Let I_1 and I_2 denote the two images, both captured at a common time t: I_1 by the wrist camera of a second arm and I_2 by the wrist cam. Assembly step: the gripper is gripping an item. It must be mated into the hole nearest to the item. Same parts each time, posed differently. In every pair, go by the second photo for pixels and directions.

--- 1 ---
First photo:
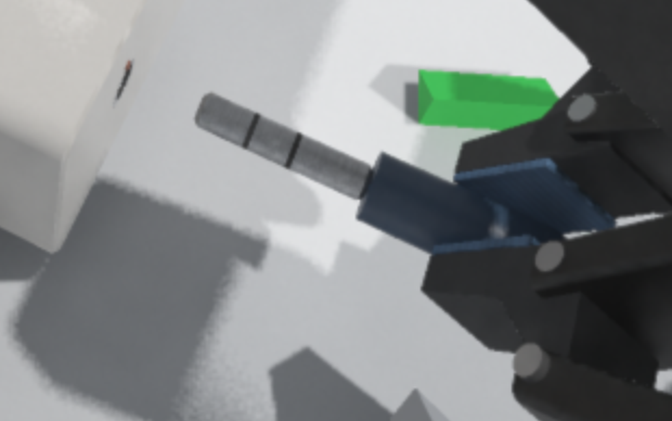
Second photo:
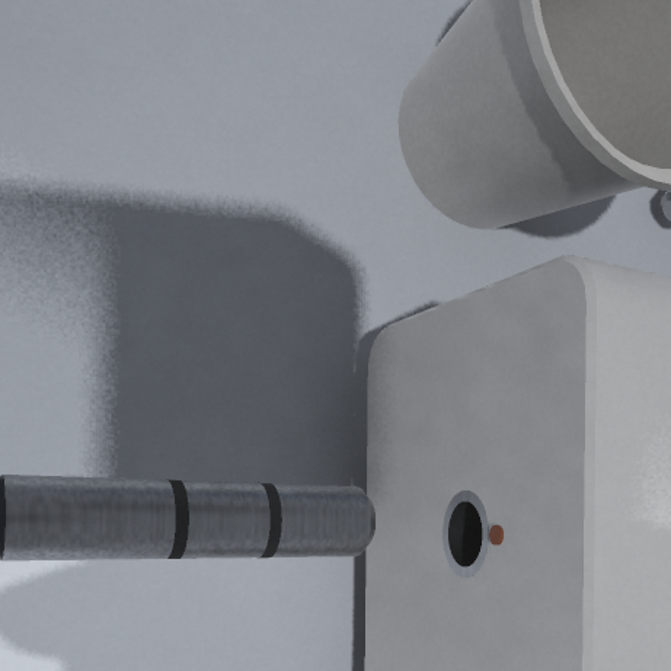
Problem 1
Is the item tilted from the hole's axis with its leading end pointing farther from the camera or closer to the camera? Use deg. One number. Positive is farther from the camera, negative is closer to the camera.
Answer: 0
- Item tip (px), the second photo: (365, 521)

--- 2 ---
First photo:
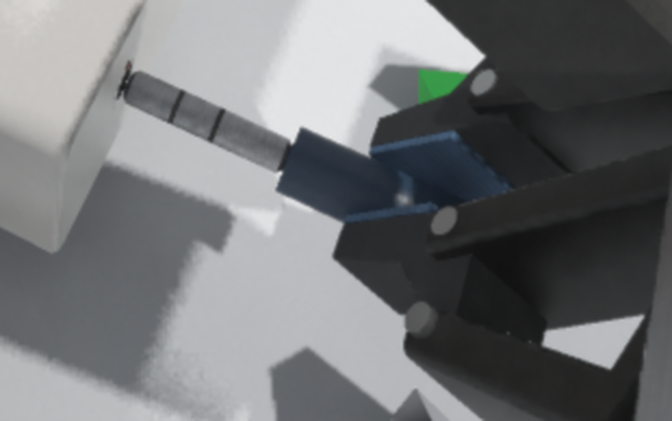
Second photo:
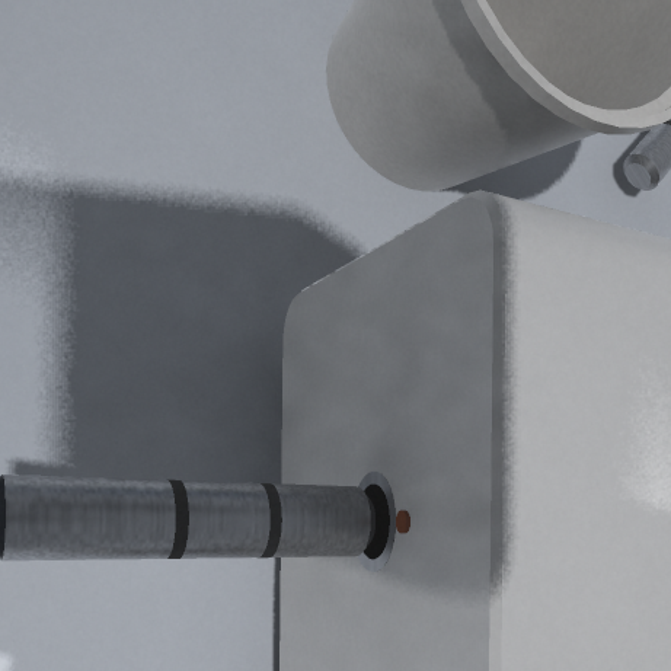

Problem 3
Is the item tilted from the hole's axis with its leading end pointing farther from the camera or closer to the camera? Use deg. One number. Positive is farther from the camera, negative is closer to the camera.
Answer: 0
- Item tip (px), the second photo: (365, 521)
